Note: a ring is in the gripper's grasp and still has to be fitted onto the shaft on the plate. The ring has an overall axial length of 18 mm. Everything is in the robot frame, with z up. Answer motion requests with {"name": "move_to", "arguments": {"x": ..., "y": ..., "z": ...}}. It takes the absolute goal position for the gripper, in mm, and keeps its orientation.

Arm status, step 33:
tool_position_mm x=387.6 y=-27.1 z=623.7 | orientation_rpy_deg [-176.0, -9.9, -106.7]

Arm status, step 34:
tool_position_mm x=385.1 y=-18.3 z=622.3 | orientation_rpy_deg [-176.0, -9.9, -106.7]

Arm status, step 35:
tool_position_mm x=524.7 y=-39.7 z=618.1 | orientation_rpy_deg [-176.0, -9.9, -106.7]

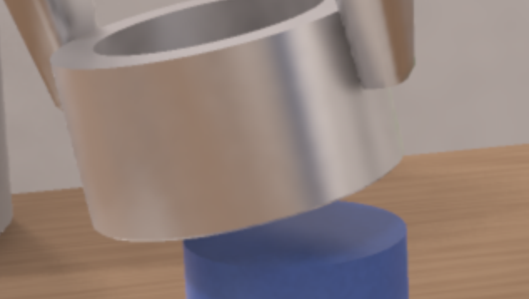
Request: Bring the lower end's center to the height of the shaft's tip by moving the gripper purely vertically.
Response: {"name": "move_to", "arguments": {"x": 524.7, "y": -39.7, "z": 612.8}}
